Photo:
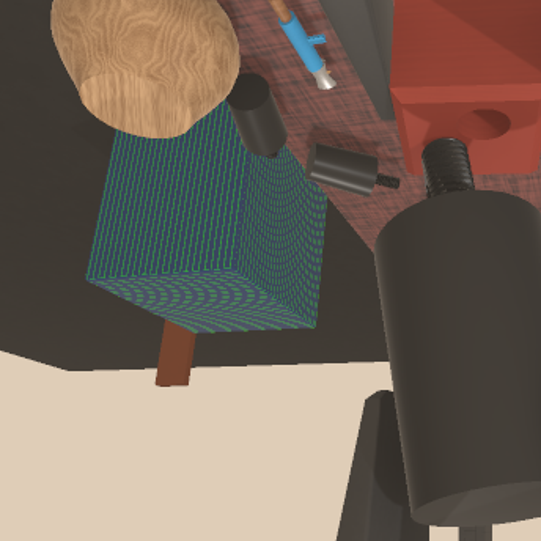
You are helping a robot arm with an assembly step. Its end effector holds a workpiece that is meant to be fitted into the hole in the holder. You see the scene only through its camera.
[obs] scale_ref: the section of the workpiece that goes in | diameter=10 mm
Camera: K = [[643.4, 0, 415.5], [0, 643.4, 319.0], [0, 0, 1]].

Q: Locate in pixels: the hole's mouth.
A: (483, 125)
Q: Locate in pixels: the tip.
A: (444, 153)
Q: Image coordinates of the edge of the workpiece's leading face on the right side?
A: (466, 150)
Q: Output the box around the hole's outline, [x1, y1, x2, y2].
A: [456, 109, 510, 139]
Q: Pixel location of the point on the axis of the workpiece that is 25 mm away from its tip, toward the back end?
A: (460, 251)
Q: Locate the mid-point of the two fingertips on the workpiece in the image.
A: (488, 389)
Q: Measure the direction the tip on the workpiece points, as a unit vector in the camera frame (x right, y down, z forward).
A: [-0.11, -0.87, 0.47]
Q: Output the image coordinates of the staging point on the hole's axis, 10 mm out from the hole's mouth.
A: (483, 170)
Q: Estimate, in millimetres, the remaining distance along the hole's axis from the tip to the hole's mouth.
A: 1.3 mm
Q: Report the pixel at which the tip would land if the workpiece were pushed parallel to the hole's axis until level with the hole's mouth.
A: (444, 147)
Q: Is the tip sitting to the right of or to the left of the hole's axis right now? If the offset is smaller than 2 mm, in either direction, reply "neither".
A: left
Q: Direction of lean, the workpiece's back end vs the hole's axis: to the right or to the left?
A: right
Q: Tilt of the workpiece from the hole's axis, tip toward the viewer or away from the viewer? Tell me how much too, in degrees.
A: away, 11°
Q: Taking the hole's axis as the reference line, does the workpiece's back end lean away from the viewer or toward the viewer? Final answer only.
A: toward
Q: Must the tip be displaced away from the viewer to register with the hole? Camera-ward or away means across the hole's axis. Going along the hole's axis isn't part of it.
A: no
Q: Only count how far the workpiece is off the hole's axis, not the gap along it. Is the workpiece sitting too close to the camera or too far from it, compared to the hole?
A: Too far
